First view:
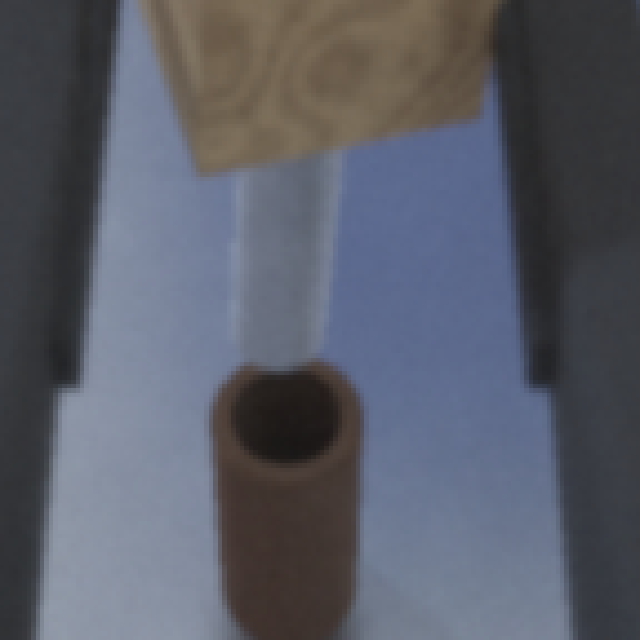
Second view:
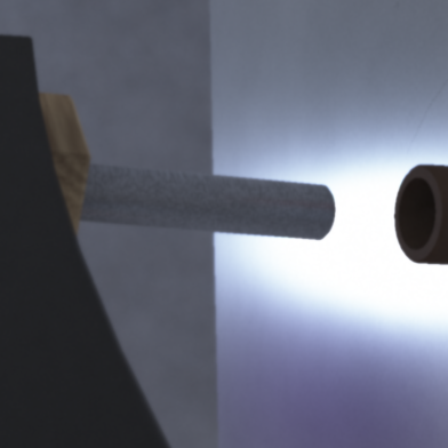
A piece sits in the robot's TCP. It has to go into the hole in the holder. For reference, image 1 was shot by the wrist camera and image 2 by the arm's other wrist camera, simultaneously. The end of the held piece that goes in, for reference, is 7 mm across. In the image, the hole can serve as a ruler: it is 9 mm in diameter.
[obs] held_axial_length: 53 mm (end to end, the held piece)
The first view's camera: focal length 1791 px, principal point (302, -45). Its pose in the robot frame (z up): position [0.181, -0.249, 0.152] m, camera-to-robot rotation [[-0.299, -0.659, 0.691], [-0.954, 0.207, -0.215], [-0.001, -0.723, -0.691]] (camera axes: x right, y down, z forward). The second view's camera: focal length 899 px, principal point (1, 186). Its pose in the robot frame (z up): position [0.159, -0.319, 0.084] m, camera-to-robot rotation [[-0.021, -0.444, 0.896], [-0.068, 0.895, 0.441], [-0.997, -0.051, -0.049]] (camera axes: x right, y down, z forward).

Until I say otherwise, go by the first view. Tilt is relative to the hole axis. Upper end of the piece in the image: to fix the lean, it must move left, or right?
left
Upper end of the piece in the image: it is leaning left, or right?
right
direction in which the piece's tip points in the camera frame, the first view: [-0.05, 0.72, 0.69]
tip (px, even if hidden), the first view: (277, 334)
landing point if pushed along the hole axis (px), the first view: (279, 415)
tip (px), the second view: (325, 213)
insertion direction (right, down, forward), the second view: [1.00, 0.05, 0.05]
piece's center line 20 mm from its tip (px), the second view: (166, 199)
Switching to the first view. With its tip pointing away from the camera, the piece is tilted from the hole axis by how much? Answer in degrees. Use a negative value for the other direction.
0.3
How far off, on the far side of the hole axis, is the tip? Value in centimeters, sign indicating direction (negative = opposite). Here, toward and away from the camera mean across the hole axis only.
0.0
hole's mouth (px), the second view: (416, 213)
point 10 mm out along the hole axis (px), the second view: (336, 209)
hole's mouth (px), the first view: (286, 415)
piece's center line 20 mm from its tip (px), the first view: (289, 166)
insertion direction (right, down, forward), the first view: [0.00, 0.72, 0.69]
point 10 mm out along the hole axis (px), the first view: (285, 343)
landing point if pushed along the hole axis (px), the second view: (414, 217)
